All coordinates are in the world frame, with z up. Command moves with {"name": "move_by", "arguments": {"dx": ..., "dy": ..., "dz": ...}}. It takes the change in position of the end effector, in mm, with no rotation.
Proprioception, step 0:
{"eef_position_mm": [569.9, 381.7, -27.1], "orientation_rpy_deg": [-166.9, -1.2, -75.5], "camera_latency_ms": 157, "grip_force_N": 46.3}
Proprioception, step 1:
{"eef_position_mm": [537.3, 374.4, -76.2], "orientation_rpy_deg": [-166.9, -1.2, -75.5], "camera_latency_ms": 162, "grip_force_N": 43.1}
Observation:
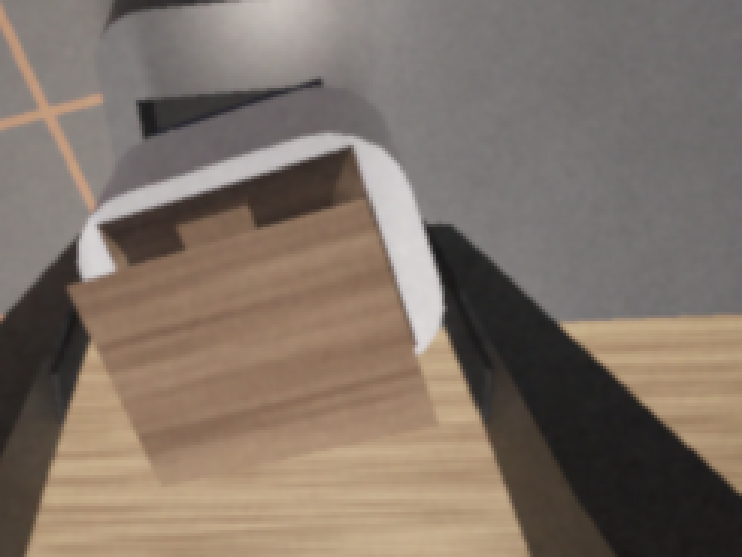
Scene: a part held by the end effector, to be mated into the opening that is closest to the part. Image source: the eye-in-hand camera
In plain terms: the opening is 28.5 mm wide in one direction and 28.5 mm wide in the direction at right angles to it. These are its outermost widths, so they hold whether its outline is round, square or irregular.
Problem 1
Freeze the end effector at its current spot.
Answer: {"name": "move_by", "arguments": {"dx": 0.0, "dy": 0.0, "dz": 0.0}}
